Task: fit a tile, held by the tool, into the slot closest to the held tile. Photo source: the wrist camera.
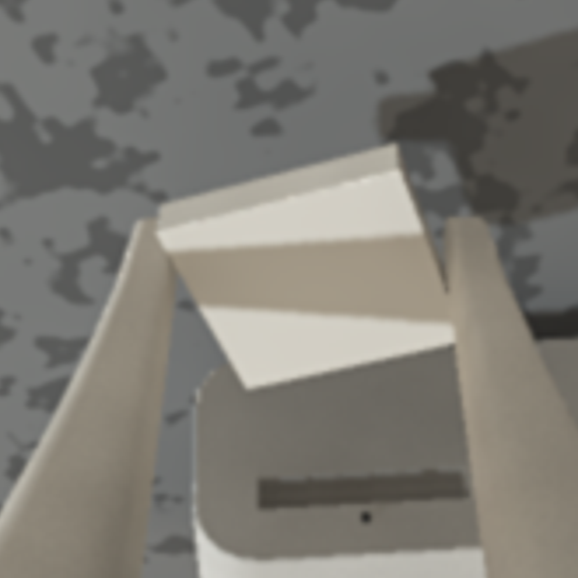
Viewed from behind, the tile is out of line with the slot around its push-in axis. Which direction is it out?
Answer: Clockwise
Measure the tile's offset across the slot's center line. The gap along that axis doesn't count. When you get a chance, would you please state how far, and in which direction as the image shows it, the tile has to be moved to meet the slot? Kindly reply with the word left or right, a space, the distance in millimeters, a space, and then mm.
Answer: right 2.2 mm
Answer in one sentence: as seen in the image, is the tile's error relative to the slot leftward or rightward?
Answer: Its error is leftward.
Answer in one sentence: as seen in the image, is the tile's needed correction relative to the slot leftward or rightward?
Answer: Its needed correction is rightward.
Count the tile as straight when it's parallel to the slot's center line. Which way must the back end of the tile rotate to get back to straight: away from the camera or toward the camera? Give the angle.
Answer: Away from the camera, 3°
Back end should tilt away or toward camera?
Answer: away
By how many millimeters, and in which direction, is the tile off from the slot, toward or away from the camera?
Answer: 3.8 mm away from the camera
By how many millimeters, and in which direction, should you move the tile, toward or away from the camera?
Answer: 3.8 mm toward the camera
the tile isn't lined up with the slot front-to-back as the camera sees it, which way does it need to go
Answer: forward, toward the camera
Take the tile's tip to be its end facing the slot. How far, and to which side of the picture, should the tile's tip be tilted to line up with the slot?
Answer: 18° to the left
